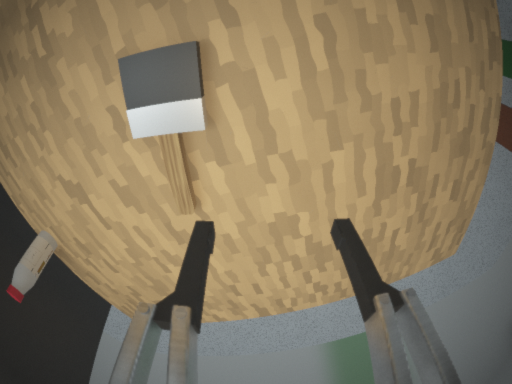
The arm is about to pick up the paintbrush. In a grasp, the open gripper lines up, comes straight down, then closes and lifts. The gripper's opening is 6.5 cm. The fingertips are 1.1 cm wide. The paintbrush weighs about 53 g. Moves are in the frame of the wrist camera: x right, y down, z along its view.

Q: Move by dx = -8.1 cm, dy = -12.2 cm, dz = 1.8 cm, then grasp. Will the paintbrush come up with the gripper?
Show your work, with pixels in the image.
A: Open fingertips: [126, 64] and [203, 52]
Their height above the table: 0.9 cm
Way in: a finger hits the paintbrush at [124, 70].
Answer: No.
